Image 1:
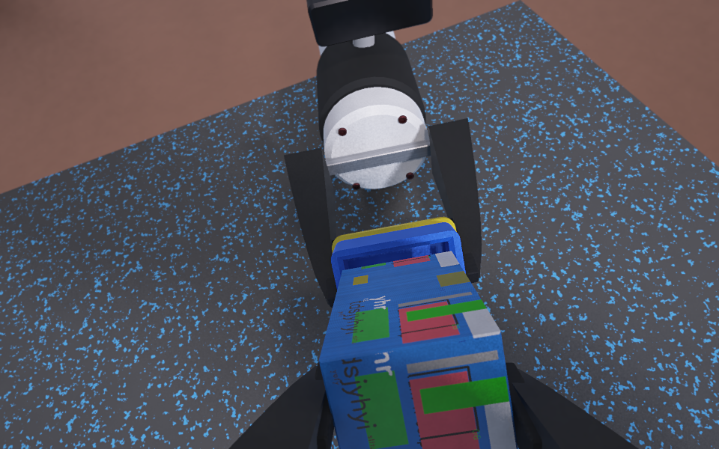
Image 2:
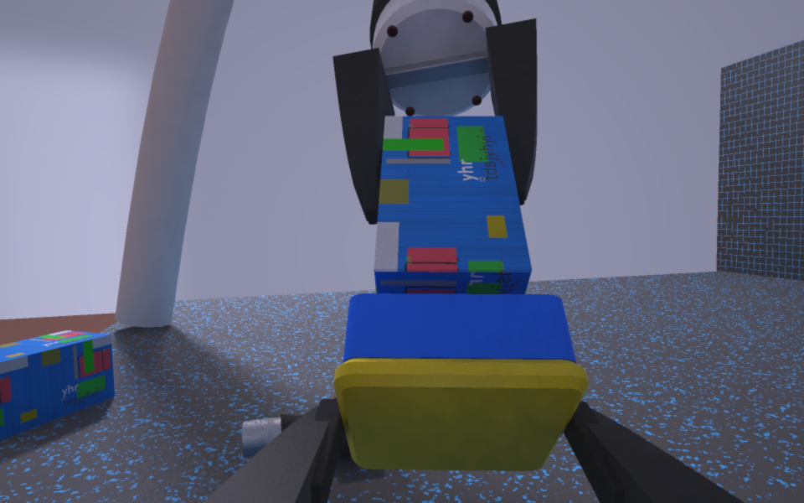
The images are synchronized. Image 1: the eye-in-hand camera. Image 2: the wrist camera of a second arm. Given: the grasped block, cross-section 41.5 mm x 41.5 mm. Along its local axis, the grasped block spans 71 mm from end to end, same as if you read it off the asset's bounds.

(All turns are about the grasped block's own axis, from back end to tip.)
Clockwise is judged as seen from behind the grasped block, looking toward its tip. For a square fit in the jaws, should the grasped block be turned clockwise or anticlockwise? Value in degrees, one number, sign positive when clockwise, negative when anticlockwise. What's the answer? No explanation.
11

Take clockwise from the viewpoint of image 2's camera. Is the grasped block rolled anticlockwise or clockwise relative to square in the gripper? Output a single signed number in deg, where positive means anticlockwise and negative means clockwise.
-11
